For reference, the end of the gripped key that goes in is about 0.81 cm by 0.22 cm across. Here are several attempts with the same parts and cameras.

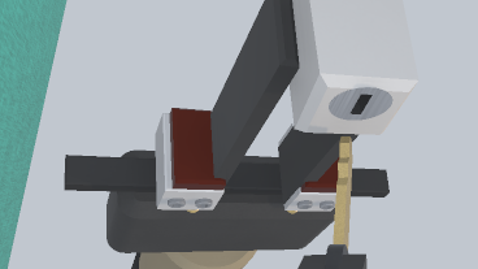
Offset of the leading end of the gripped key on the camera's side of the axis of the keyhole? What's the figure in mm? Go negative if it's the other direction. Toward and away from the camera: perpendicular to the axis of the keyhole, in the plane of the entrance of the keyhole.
-11.3

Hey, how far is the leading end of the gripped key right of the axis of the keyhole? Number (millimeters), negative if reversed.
-4.4

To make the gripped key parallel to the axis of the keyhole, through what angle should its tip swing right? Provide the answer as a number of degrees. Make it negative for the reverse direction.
-10

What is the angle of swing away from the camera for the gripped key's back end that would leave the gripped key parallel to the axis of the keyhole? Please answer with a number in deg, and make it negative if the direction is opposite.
6

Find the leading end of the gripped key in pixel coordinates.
(346, 139)

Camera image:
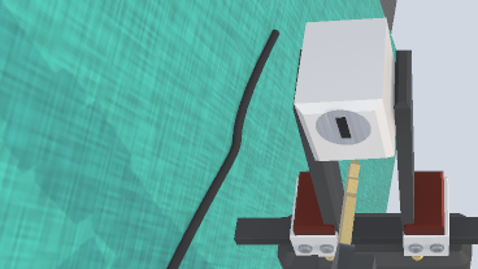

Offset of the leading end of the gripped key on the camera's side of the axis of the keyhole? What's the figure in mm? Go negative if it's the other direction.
1.0

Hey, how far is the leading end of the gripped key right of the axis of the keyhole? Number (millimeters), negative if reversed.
3.5

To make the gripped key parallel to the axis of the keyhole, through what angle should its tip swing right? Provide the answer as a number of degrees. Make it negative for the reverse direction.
-2

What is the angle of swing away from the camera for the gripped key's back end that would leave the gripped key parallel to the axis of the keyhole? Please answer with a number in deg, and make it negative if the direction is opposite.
8

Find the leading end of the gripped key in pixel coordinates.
(354, 164)

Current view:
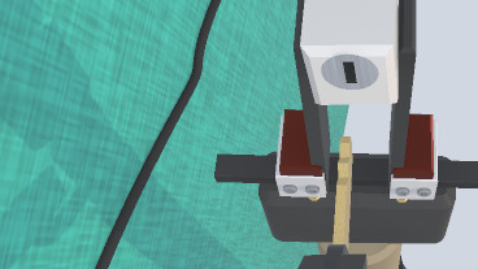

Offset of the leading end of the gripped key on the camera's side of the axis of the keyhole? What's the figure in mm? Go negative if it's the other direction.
0.0

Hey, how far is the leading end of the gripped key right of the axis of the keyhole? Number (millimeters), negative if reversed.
0.0

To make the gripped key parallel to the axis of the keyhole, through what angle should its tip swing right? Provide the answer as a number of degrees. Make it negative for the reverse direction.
0

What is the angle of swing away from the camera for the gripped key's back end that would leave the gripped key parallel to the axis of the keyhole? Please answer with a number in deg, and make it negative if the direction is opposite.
0

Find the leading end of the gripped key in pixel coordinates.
(346, 139)

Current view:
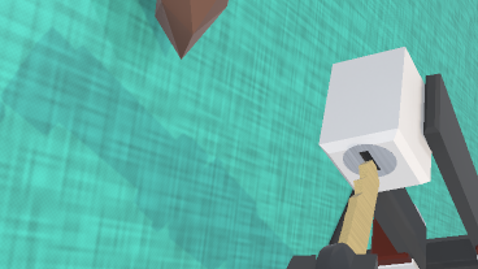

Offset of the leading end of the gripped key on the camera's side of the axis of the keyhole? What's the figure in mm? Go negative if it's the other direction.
7.8

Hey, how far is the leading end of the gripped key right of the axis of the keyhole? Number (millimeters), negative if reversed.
0.2

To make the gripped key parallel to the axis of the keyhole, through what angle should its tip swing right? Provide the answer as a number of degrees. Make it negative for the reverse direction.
-4

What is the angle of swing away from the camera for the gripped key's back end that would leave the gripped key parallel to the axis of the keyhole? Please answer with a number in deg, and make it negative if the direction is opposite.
7

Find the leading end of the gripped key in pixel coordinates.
(370, 164)
